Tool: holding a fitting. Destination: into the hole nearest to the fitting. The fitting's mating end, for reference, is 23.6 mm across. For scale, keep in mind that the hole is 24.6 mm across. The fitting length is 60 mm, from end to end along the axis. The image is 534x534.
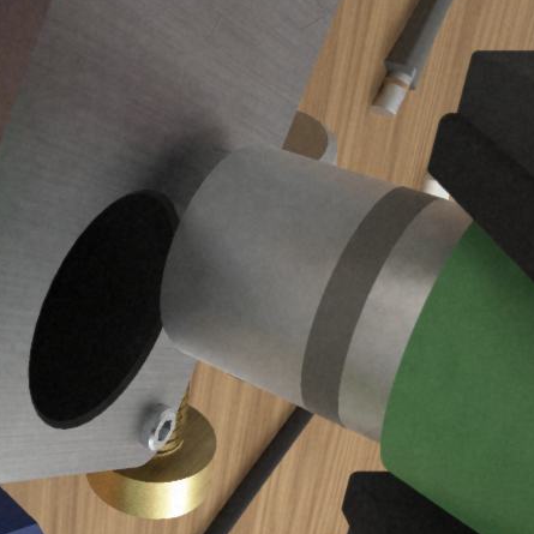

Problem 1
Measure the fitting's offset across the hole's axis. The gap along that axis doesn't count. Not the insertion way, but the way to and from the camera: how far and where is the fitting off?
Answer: 11.3 mm too far from the camera
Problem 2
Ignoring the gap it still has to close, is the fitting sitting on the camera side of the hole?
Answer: No
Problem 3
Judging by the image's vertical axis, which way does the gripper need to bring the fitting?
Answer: Down
